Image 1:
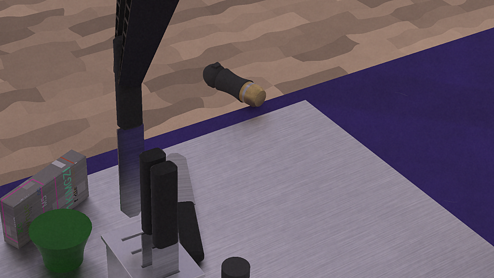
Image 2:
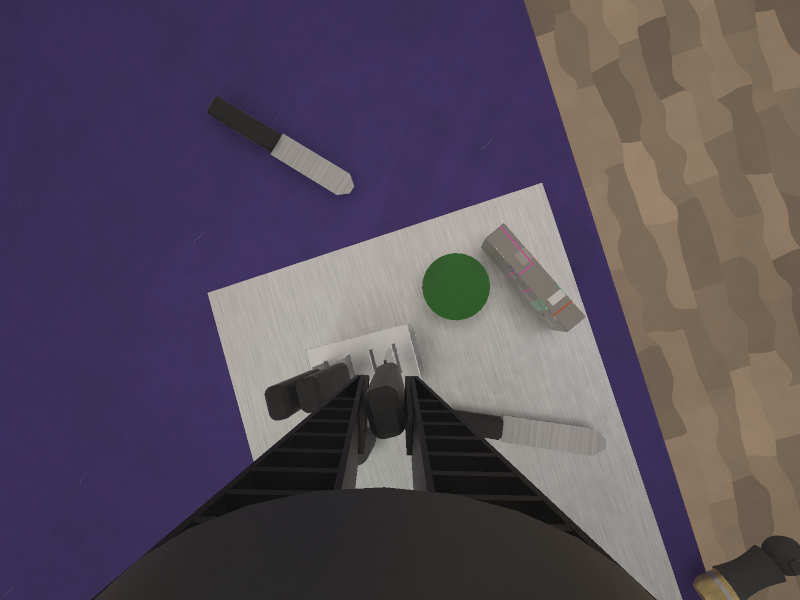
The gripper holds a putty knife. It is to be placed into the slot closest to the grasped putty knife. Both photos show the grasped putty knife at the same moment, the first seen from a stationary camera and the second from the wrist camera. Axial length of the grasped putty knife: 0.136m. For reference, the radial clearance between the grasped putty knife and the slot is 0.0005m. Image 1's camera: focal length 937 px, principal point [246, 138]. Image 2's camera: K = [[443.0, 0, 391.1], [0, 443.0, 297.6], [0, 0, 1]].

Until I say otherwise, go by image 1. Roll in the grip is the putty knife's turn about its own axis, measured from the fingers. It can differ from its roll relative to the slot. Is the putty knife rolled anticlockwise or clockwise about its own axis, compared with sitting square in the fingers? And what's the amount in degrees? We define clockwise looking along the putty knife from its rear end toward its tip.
Anticlockwise, 16 deg

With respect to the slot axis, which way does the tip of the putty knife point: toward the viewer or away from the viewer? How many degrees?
Toward, 6 deg

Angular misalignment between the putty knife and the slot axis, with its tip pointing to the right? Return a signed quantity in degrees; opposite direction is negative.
0
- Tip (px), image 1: [133, 216]
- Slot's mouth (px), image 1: [134, 235]
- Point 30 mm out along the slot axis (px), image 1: [133, 202]
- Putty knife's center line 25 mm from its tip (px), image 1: [132, 186]
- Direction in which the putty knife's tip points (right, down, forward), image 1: [-0.02, 0.87, 0.49]
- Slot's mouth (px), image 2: [396, 358]
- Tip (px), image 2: [393, 361]
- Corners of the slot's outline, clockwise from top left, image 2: [391, 344], [394, 343], [402, 373], [398, 374]
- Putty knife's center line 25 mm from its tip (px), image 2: [392, 366]
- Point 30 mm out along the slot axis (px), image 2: [391, 363]
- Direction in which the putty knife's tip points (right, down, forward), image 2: [0.02, 0.02, 1.00]
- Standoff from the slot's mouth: 17.7 mm
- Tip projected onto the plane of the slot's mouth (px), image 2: [396, 358]
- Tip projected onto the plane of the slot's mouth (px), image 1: [134, 235]
